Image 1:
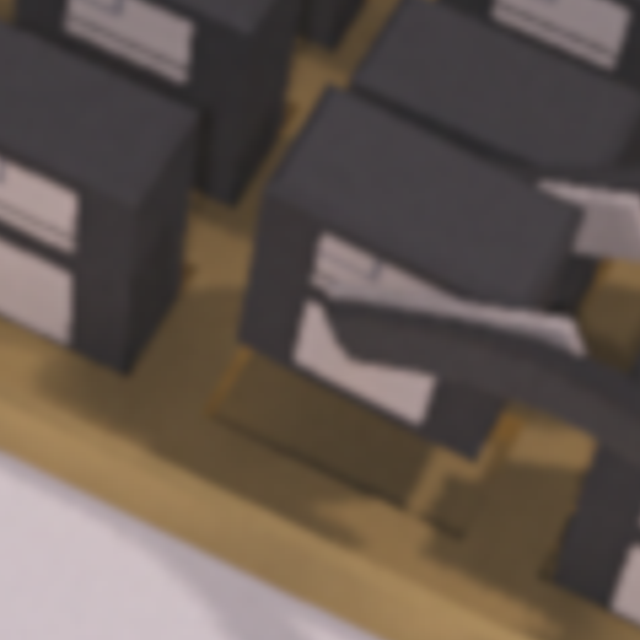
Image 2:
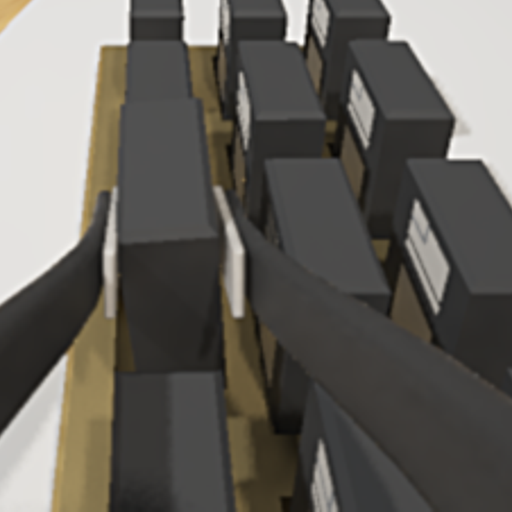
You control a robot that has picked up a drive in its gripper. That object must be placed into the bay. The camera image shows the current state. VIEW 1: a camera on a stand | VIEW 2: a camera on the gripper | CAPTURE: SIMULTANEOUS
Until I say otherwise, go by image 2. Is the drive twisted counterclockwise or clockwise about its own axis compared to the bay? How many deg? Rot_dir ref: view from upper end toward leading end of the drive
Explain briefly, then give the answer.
Across its leading end, its midline runs from (147, 317) to (212, 312)
Matched to the bay, that would run from (147, 317) to (212, 312)
So it's rolled about 0°
=> 0 deg

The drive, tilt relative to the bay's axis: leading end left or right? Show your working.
Leading end at (180, 315)
30 mm back along its center line: (169, 216)
If it were straight, that would be at (183, 209)
The difference has a component of 14.0 px left
At about 5.14 px/mm, that's 14.0 / 5.14 = 2.7 mm
Its upper end leans asin(2.7 / 30) = 5° that way, so its leading end points right
=> right

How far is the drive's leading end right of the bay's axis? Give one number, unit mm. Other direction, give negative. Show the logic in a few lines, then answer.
Leading end at (180, 315), bay at (161, 347)
Gap along the axis ≈ 9.8 mm
Pushed straight in, it lands at (179, 345)
Its miss has a component of 17.9 px right
Scale that way ≈ 4.55 px/mm
Offset = 17.9 / 4.55 = 3.9 mm
=> 3.9

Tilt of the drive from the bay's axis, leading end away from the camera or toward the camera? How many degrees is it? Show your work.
Leading end at (180, 315)
30 mm back along its center line: (169, 216)
If it were straight, that would be at (183, 209)
The difference has a component of 7.2 px toward the camera
At about 3.81 px/mm, that's 7.2 / 3.81 = 1.9 mm
Its upper end leans asin(1.9 / 30) = 4° that way, so its leading end points away from the camera
=> away, 4 deg

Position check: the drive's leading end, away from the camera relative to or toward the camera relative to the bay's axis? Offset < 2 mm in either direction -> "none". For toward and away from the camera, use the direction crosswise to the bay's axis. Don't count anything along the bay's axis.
none

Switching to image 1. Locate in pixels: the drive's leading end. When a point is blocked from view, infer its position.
(382, 356)

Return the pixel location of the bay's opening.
(363, 418)

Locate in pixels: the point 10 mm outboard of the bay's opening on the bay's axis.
(371, 379)

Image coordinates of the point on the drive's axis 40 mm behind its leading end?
(421, 215)

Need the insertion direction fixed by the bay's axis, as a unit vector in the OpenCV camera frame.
[-0.05, 0.56, 0.83]

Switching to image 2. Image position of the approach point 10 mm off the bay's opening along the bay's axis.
(161, 315)

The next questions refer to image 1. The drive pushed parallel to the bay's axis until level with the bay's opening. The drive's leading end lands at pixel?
(374, 394)
